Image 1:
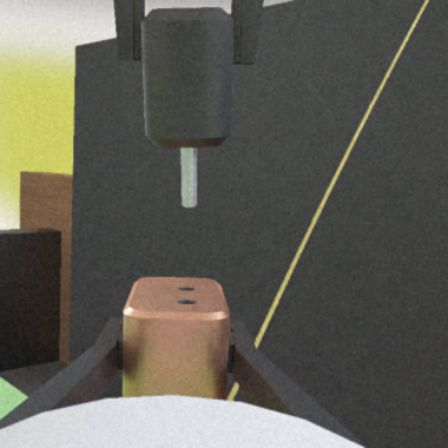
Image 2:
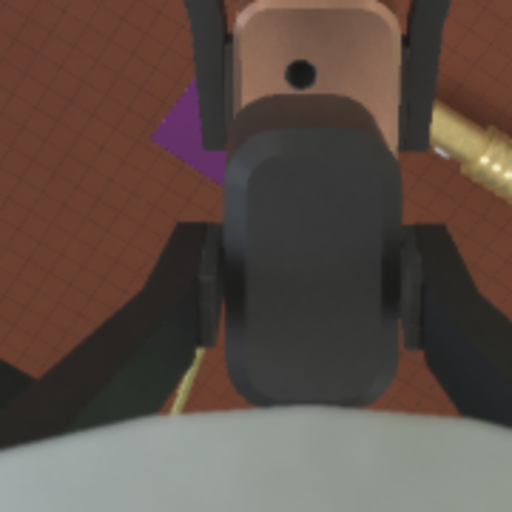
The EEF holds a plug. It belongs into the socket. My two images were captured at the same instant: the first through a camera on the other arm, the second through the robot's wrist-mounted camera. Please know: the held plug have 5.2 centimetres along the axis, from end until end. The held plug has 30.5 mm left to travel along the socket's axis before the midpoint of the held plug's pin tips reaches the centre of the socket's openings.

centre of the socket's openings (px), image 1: (186, 295)
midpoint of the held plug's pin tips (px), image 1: (189, 197)
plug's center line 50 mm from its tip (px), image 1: (186, 18)
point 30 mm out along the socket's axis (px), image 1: (189, 199)
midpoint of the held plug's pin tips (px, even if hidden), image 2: (299, 190)
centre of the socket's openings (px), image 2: (300, 123)
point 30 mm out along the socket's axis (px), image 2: (298, 189)
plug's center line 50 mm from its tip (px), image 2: (313, 275)
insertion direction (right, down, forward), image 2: [0.00, -0.41, 0.91]
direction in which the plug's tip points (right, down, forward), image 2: [-0.05, -0.22, 0.98]
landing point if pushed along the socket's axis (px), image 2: (301, 123)
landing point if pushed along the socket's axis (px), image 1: (186, 295)
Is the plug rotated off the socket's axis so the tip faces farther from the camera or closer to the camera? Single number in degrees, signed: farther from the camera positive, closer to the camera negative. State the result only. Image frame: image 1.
11.5
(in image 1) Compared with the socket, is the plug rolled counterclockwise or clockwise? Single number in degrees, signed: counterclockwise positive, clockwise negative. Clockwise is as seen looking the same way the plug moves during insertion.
0.0
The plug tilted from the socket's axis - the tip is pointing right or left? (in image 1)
right
